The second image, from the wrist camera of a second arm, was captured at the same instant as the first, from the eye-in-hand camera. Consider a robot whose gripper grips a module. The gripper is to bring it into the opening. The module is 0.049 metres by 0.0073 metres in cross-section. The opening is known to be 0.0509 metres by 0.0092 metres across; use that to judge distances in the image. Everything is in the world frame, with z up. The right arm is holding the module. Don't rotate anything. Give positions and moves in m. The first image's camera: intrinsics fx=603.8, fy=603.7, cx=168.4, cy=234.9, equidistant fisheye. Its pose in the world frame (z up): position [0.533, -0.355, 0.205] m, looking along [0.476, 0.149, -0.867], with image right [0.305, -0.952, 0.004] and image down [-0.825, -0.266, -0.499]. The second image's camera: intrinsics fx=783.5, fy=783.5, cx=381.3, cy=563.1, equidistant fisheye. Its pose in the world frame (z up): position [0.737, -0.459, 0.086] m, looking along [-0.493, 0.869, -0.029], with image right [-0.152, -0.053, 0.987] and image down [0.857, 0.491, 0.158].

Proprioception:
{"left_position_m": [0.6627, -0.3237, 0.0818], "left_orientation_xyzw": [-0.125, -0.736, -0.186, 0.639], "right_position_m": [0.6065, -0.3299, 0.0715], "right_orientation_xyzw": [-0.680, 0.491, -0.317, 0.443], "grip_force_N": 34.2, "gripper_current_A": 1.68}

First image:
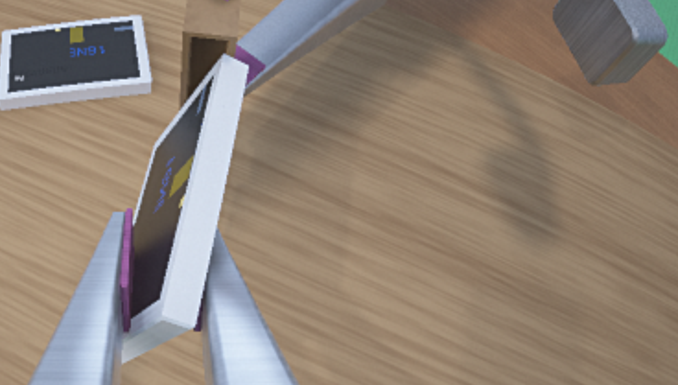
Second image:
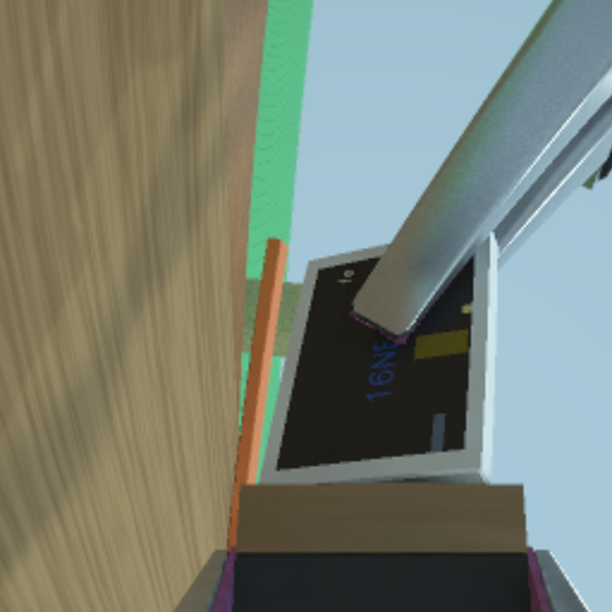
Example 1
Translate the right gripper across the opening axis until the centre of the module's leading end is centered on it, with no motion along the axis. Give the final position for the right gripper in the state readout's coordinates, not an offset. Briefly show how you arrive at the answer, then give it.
Now at [0.6065, -0.3299, 0.0715]
Move by [-0.0001, -0.0016, 0.0025]
x: 0.6065 - 0.0001 = 0.6064
y: -0.3299 - 0.0016 = -0.3315
z: 0.0715 + 0.0025 = 0.0740
Answer: [0.6064, -0.3315, 0.0740]
